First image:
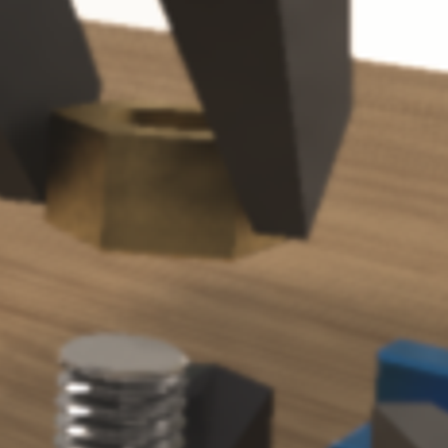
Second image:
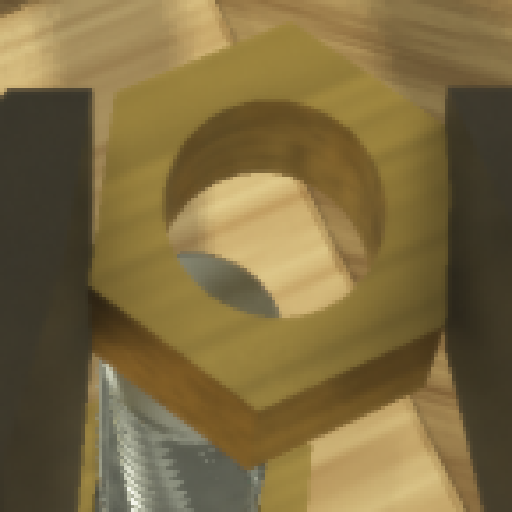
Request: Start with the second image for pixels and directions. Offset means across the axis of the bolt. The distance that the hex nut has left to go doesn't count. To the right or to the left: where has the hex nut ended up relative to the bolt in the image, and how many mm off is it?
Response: To the right, 3.6 mm
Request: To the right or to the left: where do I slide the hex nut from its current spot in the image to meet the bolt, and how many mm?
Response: To the left, 3.6 mm
